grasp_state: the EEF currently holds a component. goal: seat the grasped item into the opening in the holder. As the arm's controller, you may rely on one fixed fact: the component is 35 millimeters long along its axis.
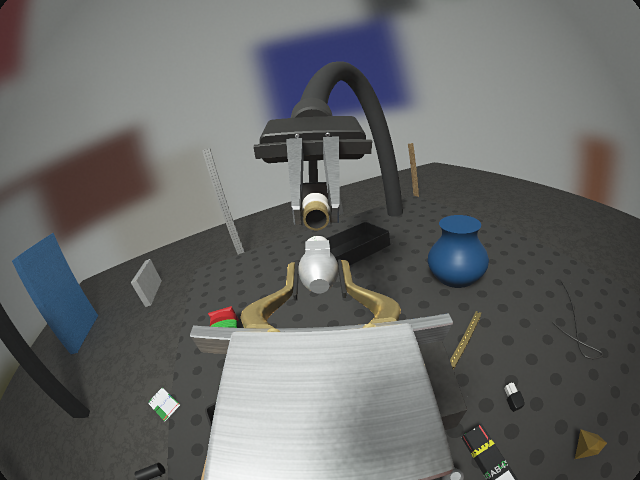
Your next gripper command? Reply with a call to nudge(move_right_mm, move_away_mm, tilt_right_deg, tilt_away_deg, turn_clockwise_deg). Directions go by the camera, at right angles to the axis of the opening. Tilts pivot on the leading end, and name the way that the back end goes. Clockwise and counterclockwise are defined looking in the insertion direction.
nudge(0.0, -3.0, 0, 0, 0)
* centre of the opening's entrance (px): [316, 219]
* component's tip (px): [317, 245]
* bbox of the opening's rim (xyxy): [305, 209, 326, 228]
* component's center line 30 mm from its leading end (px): [318, 278]
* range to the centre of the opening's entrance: 17.0 cm
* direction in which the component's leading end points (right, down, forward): [-0.03, -0.54, 0.84]
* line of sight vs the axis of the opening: 28°
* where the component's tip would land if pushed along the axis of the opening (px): [316, 223]
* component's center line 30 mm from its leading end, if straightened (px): [318, 278]
